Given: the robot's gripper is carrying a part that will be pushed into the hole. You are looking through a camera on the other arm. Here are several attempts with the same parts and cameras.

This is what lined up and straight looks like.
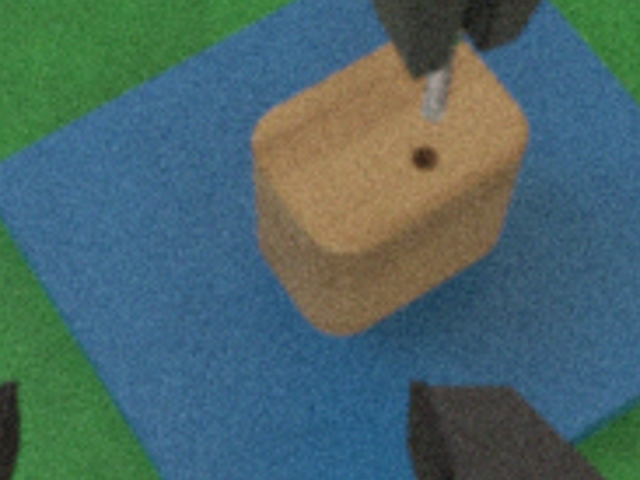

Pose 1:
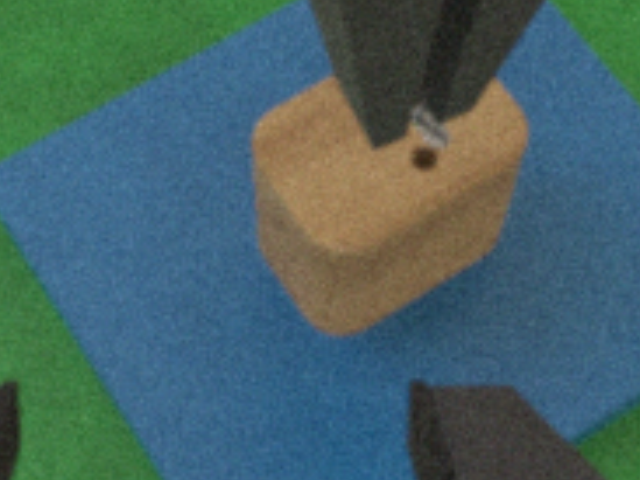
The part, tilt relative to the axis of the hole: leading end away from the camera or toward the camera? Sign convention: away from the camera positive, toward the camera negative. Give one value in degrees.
17

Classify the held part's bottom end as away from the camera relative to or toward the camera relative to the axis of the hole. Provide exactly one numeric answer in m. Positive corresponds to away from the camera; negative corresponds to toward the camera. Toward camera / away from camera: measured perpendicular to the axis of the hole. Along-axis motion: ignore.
0.0012

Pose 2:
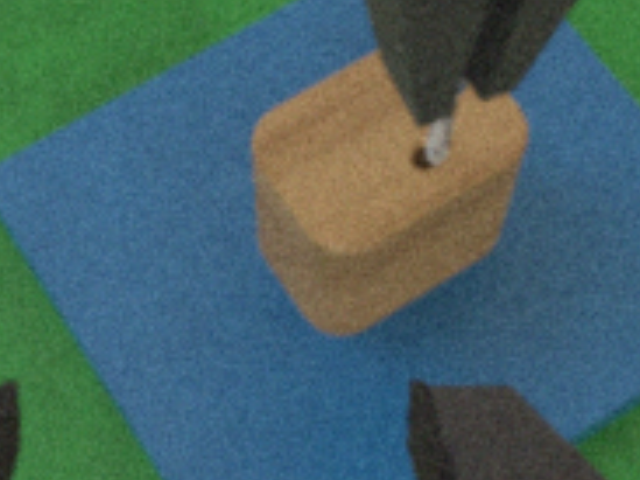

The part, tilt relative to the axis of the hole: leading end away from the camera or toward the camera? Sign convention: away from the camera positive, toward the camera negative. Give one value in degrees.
0

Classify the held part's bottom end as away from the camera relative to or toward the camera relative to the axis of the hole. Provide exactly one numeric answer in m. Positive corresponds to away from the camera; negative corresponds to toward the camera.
0.0005

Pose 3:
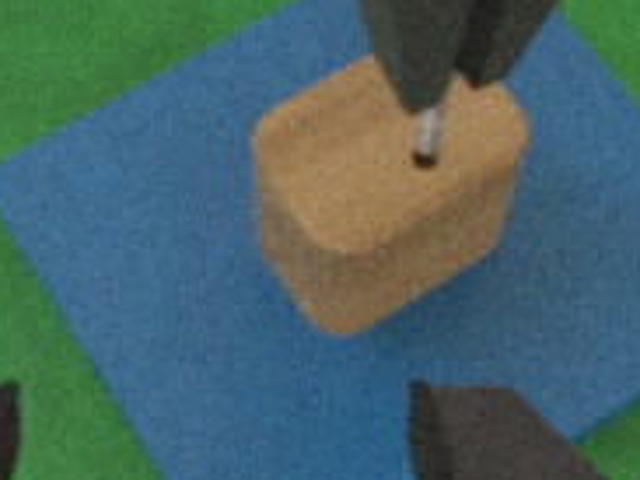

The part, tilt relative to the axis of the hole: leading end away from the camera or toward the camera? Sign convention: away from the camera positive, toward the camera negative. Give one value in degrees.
0

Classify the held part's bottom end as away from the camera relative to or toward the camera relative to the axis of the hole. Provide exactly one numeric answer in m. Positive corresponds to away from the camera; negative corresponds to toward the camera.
-0.0001
